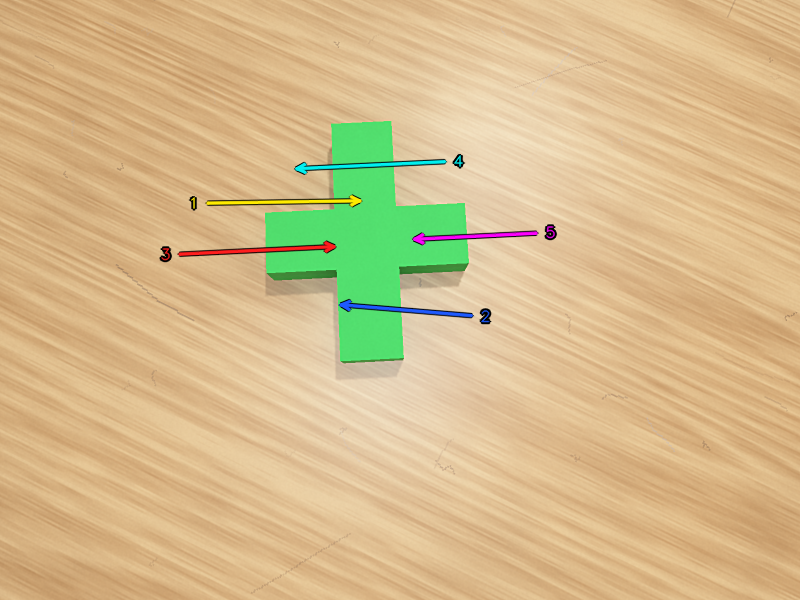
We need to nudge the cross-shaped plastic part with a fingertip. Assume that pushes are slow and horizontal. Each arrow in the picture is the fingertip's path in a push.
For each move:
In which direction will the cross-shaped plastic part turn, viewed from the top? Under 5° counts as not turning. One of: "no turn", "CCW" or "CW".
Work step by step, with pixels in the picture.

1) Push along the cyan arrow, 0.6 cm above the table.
Center of mass: (367, 242)
Path: (444, 161) to (296, 168)
Looking along the push, its line passes 2.7 cm right of the center of mass.
Pushing on the right turns it counterclockwise.
Answer: CCW
